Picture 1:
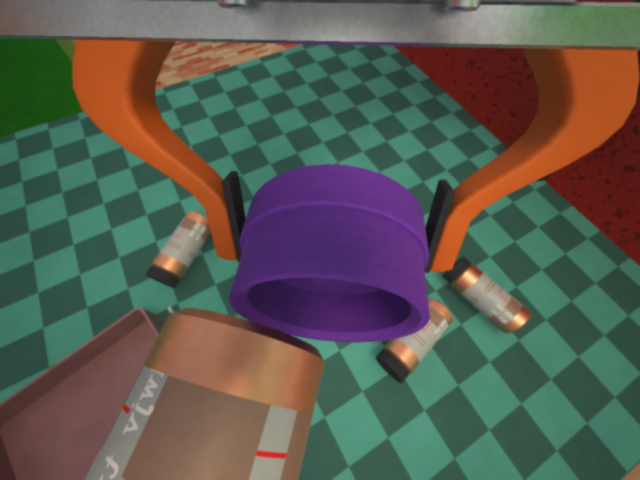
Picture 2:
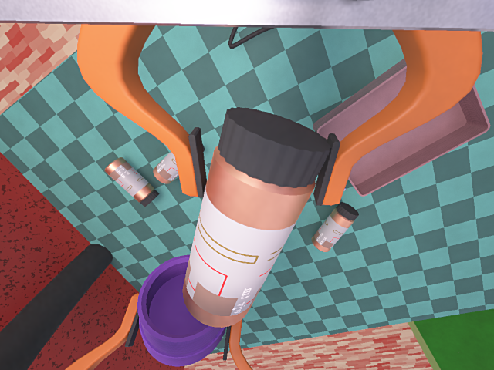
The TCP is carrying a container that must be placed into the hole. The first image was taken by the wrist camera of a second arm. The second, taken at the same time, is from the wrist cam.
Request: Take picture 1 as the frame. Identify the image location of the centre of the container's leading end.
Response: [251, 332]

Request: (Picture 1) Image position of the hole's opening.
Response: [326, 317]

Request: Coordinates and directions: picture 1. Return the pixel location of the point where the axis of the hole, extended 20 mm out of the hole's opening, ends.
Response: [318, 408]

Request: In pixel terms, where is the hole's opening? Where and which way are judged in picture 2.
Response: [185, 291]

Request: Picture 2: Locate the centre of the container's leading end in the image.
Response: [218, 291]

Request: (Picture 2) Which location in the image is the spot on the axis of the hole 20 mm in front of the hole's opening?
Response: [184, 270]

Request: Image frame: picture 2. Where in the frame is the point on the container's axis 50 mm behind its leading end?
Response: [243, 224]

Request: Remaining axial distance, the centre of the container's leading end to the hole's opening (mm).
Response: 5.8 mm

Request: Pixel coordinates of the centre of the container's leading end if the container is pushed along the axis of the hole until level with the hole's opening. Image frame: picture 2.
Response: [217, 296]

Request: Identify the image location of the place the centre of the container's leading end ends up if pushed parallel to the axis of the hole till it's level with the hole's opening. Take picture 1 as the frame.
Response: [256, 310]

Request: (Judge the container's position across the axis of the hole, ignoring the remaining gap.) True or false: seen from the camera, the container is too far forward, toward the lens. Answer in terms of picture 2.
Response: True

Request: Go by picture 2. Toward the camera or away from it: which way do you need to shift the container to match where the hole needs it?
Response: Away

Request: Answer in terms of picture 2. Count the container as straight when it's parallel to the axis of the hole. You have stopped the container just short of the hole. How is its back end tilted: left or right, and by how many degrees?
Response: Right, 9°

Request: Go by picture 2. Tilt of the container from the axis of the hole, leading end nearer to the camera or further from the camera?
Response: Nearer

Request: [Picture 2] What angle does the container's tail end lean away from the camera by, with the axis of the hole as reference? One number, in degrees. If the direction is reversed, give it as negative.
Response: 2
